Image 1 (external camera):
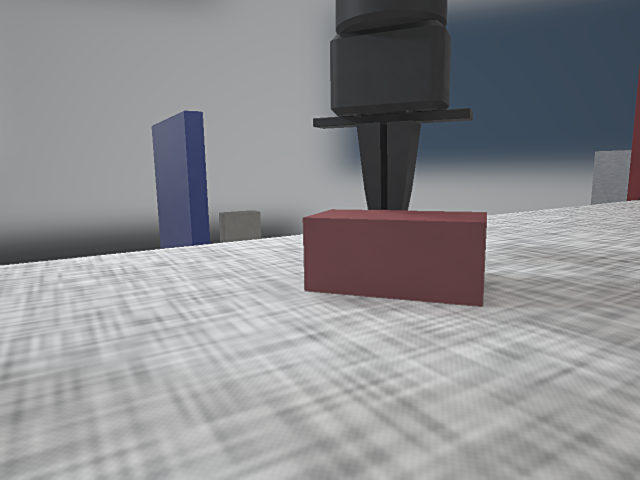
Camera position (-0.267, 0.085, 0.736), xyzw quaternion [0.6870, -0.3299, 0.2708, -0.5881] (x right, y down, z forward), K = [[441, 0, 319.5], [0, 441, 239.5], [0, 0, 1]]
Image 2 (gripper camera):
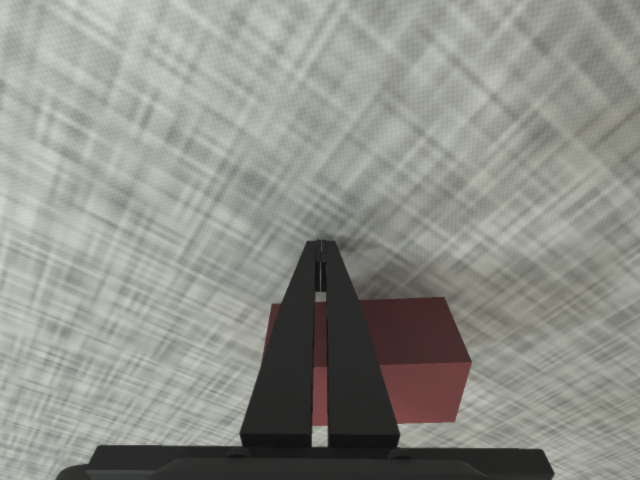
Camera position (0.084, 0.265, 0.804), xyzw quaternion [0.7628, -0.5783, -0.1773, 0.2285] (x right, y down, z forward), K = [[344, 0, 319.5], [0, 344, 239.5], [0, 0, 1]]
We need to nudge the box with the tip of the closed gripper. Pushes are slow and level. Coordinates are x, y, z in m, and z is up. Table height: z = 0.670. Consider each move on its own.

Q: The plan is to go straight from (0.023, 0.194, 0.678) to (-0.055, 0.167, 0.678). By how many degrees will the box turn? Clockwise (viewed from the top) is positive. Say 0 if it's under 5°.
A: 43

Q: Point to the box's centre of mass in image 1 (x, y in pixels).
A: (396, 251)

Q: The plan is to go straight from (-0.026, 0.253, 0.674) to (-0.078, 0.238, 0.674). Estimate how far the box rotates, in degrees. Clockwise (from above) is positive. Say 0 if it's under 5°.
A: -42

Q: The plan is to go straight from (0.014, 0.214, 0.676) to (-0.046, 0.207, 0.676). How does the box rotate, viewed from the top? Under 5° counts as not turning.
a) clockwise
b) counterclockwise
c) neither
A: c

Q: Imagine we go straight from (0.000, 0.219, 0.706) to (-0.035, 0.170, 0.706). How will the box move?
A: It slides, and turns clockwise by about 25° (seen from above).

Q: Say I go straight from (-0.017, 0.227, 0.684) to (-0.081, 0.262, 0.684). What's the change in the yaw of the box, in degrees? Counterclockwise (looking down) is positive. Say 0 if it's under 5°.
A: 30

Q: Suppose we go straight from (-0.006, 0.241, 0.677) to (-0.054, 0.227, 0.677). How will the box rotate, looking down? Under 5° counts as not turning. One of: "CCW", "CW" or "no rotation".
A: CCW

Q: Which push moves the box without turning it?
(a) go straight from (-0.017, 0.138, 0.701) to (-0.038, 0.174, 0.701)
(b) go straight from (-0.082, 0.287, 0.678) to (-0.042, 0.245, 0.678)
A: (a)

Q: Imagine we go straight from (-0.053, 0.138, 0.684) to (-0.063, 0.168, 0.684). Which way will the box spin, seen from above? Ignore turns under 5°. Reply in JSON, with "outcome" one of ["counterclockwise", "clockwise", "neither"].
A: {"outcome": "clockwise"}

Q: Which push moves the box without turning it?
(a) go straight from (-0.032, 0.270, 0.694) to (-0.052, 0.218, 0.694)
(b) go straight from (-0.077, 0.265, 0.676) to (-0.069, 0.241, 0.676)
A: (b)
